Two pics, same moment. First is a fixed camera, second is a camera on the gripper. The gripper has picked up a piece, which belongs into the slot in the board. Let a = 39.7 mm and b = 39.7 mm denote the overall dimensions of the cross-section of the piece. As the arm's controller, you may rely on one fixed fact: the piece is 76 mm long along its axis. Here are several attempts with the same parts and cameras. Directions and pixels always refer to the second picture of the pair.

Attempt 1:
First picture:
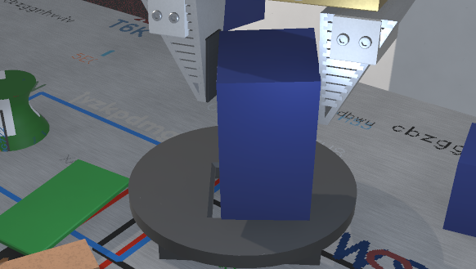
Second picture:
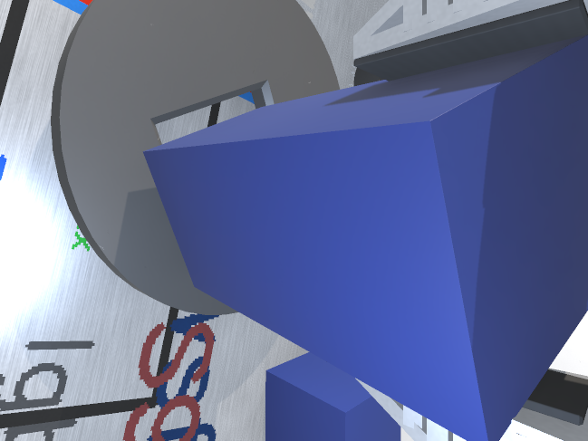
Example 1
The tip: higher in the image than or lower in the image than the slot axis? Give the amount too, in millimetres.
lower, 7.1 mm
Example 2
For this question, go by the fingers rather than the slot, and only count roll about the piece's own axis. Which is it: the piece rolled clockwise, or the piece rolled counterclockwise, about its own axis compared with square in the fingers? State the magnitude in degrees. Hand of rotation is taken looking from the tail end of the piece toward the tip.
counterclockwise, 23°
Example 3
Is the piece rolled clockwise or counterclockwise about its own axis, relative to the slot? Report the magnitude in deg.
0°
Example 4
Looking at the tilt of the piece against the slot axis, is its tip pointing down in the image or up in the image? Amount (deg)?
up, 2°
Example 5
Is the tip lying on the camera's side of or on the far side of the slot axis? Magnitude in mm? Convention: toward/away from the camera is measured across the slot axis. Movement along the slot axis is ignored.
camera's side, 10.4 mm
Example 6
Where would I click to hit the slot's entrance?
(237, 170)
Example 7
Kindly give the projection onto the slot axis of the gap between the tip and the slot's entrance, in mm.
8.3 mm

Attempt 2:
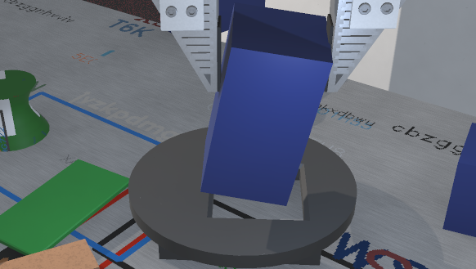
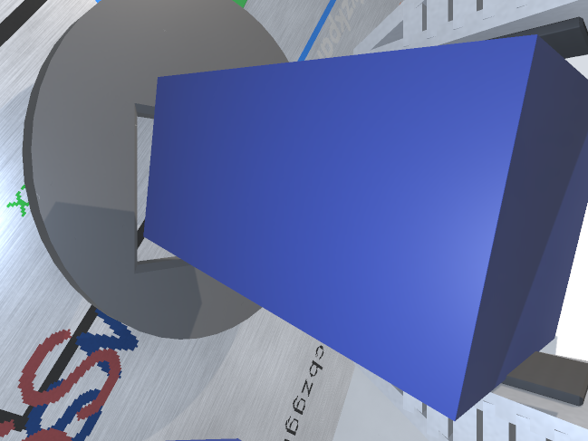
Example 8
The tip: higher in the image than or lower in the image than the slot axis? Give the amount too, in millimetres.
higher, 7.5 mm
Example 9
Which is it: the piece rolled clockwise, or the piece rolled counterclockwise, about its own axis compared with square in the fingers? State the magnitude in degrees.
0°
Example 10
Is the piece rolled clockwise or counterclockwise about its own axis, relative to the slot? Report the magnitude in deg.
0°
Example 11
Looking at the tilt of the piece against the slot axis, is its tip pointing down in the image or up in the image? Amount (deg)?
up, 10°
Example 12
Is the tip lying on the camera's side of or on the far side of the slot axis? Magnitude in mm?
camera's side, 7.0 mm
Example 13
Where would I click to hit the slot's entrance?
(201, 189)
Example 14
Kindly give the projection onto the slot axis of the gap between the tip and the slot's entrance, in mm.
15.5 mm

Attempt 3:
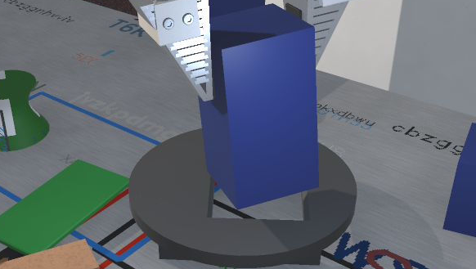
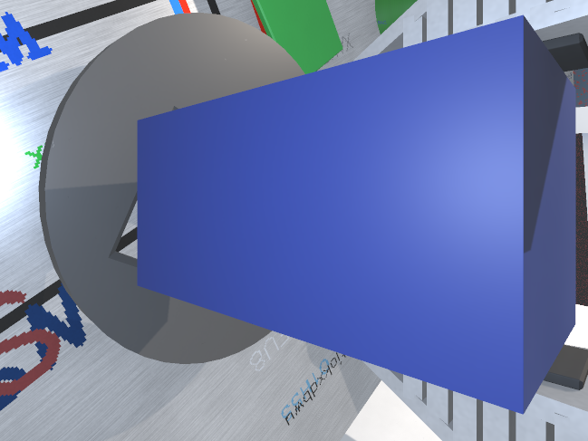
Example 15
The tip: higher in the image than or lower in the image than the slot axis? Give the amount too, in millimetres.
higher, 2.1 mm
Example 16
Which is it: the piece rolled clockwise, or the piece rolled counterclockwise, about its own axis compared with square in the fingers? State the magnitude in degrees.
0°
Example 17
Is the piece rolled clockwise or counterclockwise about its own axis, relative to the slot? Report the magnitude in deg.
counterclockwise, 23°
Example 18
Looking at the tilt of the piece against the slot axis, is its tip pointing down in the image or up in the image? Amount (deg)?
down, 4°
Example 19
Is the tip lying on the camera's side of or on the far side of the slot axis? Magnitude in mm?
camera's side, 11.4 mm
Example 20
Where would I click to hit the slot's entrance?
(205, 209)
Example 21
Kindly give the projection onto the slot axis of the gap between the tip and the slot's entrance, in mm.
14.7 mm

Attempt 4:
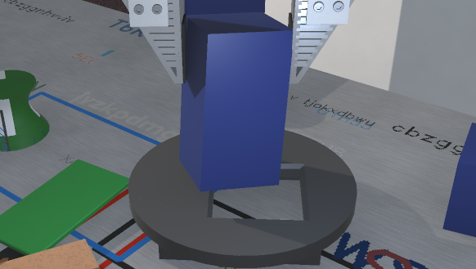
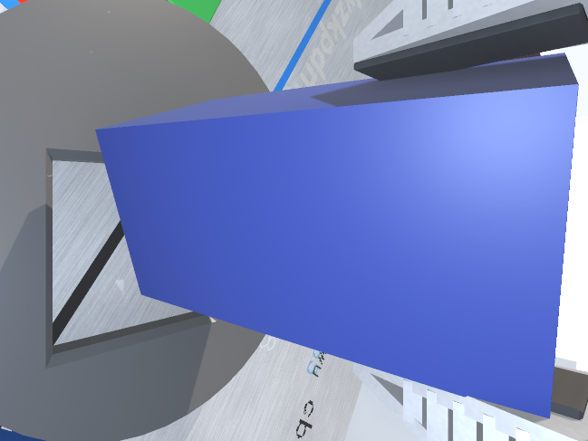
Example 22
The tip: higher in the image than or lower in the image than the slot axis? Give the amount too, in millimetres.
higher, 16.1 mm
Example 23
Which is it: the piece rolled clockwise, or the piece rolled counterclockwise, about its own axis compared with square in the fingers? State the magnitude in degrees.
counterclockwise, 20°
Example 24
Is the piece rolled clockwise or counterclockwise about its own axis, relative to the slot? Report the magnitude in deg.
counterclockwise, 19°
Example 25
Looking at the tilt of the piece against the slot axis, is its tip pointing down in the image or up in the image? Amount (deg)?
up, 2°
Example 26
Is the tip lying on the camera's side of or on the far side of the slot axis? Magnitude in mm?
far side, 5.8 mm
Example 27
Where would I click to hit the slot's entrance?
(144, 248)
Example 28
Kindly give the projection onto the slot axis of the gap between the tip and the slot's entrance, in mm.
5.2 mm

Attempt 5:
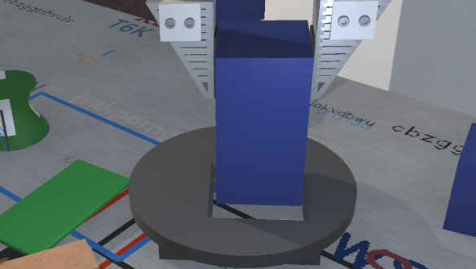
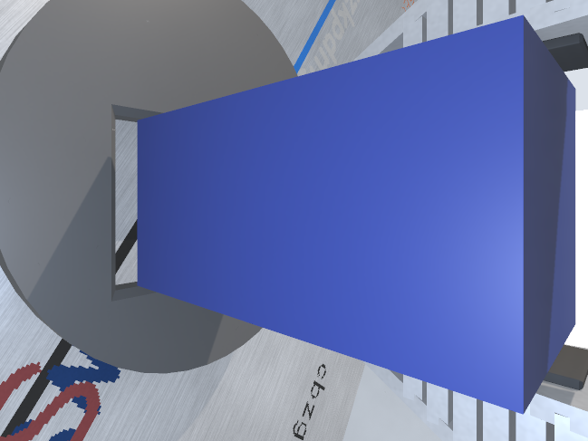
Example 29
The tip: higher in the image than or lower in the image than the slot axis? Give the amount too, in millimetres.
0.0 mm
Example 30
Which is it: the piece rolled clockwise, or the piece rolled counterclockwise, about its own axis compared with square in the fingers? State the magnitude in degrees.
0°
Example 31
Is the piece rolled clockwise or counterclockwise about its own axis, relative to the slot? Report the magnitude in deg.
0°
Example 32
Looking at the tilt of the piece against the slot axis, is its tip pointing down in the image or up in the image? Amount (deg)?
0°
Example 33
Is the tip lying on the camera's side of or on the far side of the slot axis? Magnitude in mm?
0.0 mm
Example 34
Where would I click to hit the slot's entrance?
(190, 201)
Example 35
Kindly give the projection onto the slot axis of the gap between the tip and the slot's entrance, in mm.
5.2 mm
